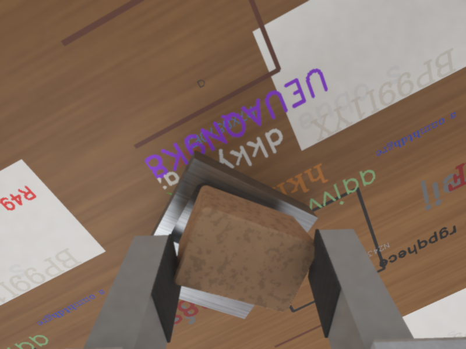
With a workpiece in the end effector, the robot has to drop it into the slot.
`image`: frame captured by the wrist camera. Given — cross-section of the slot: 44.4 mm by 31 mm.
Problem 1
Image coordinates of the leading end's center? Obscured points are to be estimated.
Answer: x=238, y=230

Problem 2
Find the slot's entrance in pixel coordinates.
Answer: x=230, y=230

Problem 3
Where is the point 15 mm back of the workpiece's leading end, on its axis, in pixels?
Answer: x=243, y=250

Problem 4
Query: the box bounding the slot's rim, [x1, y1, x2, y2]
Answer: [167, 179, 291, 272]

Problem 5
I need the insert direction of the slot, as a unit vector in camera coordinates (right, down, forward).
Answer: [-0.13, -0.37, 0.92]

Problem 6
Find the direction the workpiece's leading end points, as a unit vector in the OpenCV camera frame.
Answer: [-0.14, -0.26, 0.96]

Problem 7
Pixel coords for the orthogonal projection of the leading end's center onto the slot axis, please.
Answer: x=232, y=240

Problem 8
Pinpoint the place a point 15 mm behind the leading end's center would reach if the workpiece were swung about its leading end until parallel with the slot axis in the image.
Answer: x=243, y=254

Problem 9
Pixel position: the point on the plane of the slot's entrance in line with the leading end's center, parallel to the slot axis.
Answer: x=235, y=221

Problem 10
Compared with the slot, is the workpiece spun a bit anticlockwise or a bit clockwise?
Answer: anticlockwise

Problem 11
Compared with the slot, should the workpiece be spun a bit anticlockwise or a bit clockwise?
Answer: clockwise

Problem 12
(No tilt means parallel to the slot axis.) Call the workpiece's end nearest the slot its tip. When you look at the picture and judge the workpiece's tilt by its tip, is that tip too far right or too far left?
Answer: The tip is too far left.

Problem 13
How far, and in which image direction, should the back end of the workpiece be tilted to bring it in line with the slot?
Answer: 2° to the left

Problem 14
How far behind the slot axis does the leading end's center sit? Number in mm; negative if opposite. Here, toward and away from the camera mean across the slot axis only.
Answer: -4

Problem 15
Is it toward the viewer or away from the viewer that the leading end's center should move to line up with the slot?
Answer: away

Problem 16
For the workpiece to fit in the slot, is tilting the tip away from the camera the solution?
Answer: No

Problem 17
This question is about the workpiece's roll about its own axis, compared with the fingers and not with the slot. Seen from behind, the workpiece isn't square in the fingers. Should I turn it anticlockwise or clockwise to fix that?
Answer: anticlockwise

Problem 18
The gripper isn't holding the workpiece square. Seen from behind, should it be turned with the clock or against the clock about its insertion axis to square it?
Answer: It should be turned against the clock.

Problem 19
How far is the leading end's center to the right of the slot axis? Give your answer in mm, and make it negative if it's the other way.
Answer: 3

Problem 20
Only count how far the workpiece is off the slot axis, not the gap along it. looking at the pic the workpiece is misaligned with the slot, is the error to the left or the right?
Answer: to the right

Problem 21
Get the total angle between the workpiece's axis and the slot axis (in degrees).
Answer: 7°
